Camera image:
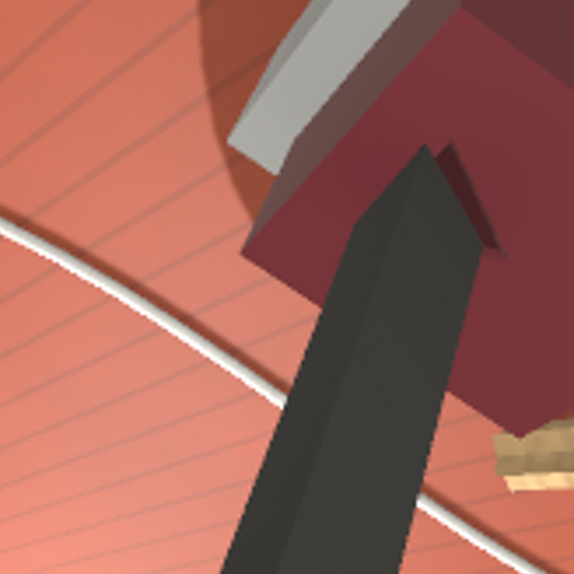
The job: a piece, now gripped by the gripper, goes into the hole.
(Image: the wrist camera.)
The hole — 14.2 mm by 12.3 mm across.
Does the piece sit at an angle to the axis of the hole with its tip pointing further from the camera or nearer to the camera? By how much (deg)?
0 degrees
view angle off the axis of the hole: 41 degrees

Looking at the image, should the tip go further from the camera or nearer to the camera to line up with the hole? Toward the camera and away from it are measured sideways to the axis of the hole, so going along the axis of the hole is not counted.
further

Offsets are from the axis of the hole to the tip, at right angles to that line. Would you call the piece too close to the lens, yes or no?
Yes
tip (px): (420, 205)
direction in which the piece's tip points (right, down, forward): [0.33, -0.70, 0.63]

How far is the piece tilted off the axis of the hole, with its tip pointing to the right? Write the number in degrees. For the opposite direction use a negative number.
0

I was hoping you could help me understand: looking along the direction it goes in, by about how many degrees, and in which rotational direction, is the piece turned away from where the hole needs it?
3° counterclockwise

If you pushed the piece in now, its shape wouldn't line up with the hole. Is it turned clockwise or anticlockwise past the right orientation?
It's turned anticlockwise past it.
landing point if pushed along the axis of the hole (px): (422, 198)
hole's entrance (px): (436, 211)
